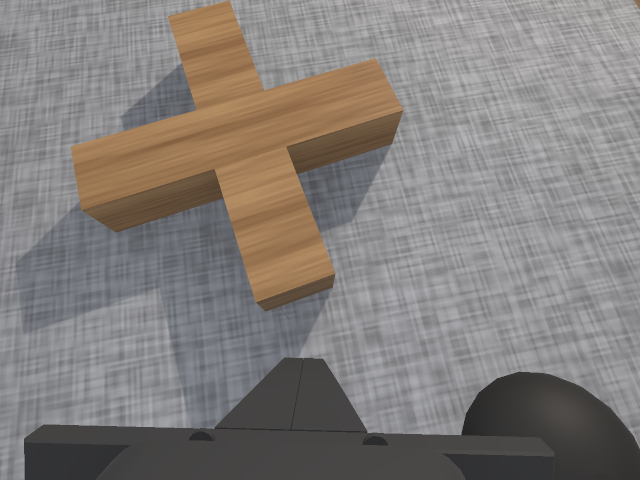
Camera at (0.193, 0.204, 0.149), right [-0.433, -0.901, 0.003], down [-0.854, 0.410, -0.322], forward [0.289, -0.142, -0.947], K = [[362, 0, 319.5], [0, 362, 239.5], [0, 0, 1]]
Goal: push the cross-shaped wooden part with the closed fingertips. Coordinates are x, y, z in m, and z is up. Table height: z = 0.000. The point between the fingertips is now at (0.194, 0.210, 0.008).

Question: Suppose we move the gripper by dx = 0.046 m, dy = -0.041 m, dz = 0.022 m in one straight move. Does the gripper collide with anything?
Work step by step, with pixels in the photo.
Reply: Path of the gripper's tip: (303, 367) to (349, 194)
Height above the table: 0.008 m to 0.030 m
After 0.027 m, a finger hits the cross-shaped wooden part at (303, 287).
Answer: Yes
